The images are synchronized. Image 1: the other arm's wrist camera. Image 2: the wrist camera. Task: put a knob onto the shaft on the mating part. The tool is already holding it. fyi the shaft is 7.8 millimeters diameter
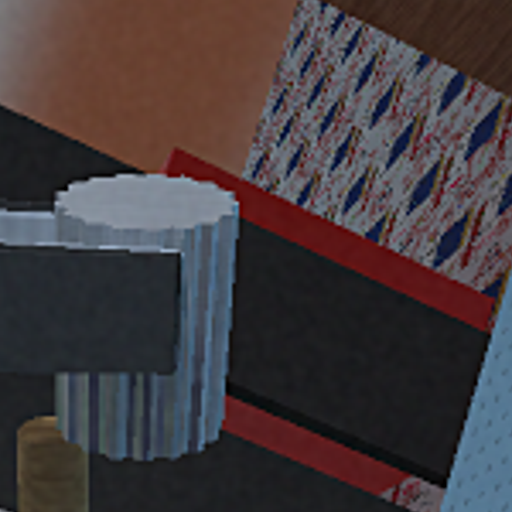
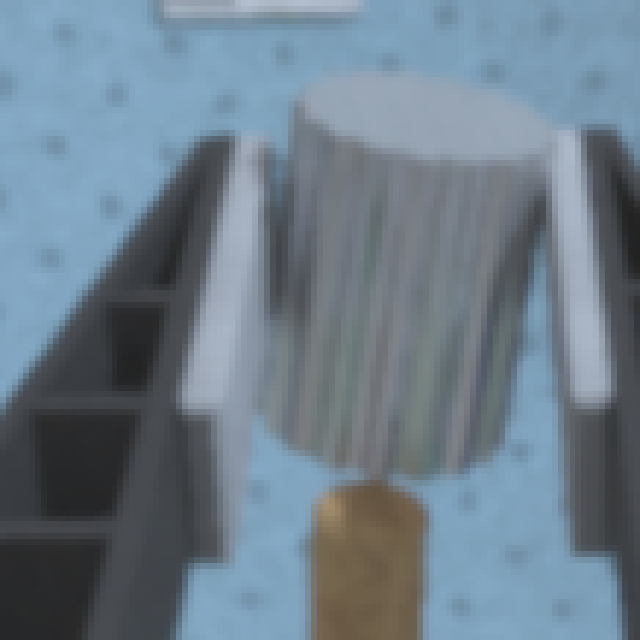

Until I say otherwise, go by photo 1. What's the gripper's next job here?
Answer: Tilt the knob's back end 6 degrees farther from the camera, pivoting on its leading end. Move the knob 9.1 mm left and 2.3 mm farther from the camera. Then push it straight on.
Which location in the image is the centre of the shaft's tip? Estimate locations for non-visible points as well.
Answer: [52, 426]
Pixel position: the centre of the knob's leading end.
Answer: [138, 423]
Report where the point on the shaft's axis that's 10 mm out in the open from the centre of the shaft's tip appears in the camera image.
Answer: [51, 330]
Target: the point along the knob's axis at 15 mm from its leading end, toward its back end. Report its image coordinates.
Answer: [143, 279]
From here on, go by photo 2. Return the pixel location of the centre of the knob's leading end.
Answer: [379, 422]
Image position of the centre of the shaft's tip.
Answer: [369, 503]
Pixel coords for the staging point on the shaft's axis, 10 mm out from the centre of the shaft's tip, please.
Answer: [373, 366]
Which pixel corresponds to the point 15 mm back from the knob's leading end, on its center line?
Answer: [410, 220]
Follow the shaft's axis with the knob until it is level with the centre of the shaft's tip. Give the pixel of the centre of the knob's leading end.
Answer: [379, 437]
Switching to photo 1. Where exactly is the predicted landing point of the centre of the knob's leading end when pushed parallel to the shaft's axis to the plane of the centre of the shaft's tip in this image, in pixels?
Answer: [138, 434]
